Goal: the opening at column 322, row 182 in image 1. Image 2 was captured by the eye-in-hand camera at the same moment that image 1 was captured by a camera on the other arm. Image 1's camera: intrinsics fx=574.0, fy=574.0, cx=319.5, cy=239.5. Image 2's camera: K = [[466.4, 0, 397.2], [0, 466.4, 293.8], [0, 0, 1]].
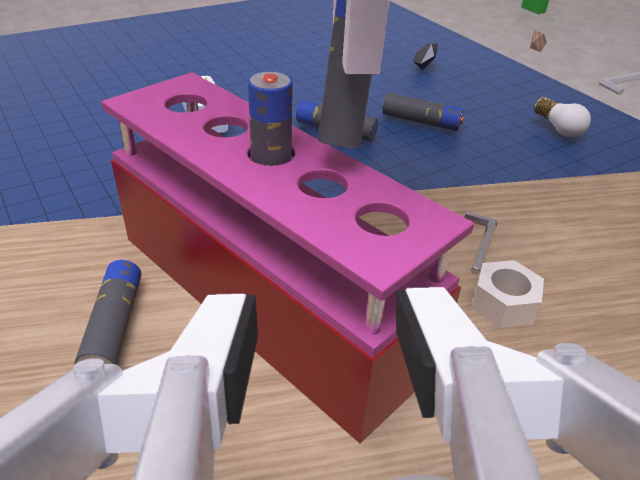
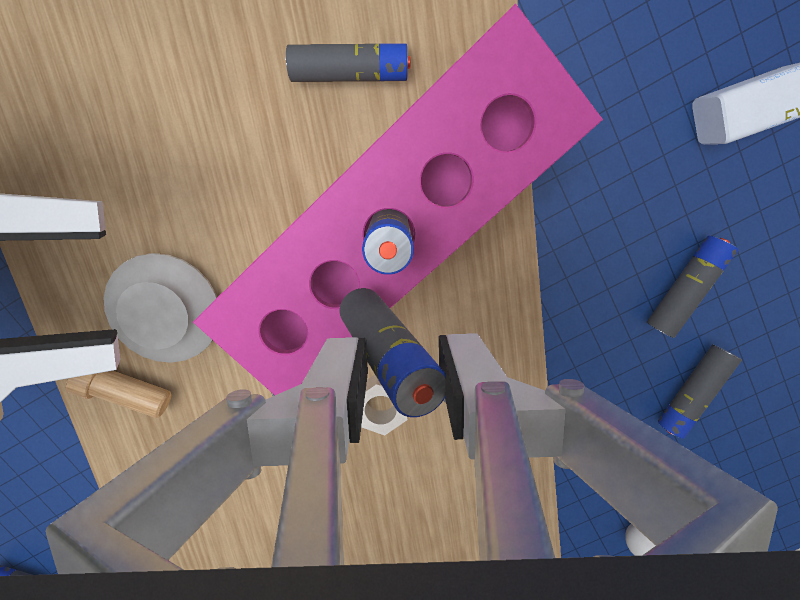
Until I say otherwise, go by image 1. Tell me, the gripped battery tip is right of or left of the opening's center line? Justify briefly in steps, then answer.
Leading end at (338, 143), opening at (322, 182)
Gap along the axis ≈ 9.2 mm
Pushed straight in, it lands at (337, 167)
Its miss has a component of 13.4 px right
Scale that way ≈ 3.0 px/mm
Offset = 13.4 / 3.0 = 4.5 mm
Answer: Right

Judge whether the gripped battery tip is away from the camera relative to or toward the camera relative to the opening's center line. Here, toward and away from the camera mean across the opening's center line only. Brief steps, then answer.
Image 1: leading end at (338, 143), opening at (322, 182)
Image 2: leading end at (360, 308), opening at (334, 284)
Let g be the gap along the axis, d the offset away from image 1's camera, and s the offset to the right in image 1
s ≈ 4.5 mm
In image 1 it looks 13.1 mm out along the axis: 0.83 g + 0.56 d - 0.01 s = 13.1
In image 2 it looks 10.8 mm across the axis (right is positive): 0.94 d + 0.35 s = 10.8
Solving: g = 9.2 mm, d = 9.8 mm
Answer: Away

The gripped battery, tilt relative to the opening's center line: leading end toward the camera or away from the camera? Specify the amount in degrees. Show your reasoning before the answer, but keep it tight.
If it were straight, the gripped battery would be seen about 60° from end-on
It's seen about 81° from end-on
Its rear end leans 81 - 60 = 21° away from the camera, so its leading end points toward the camera
Answer: 21° toward

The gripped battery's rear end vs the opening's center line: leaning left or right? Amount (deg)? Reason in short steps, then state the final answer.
Leading end at (338, 143)
20 mm back along its center line: (348, 81)
If it were straight, that would be at (343, 86)
The difference has a component of 5.1 px right
At about 3.19 px/mm, that's 5.1 / 3.19 = 1.6 mm
Its rear end leans asin(1.6 / 20) = 5° that way, so its leading end points left
Answer: 5° right

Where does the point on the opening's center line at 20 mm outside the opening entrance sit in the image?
(325, 127)

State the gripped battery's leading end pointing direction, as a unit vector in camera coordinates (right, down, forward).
[-0.14, 0.94, 0.32]

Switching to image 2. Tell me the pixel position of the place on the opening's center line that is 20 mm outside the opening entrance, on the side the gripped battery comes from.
(326, 302)

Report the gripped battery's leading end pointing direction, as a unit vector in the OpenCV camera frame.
[-0.35, -0.37, 0.86]

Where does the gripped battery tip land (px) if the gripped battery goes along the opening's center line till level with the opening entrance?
(362, 299)
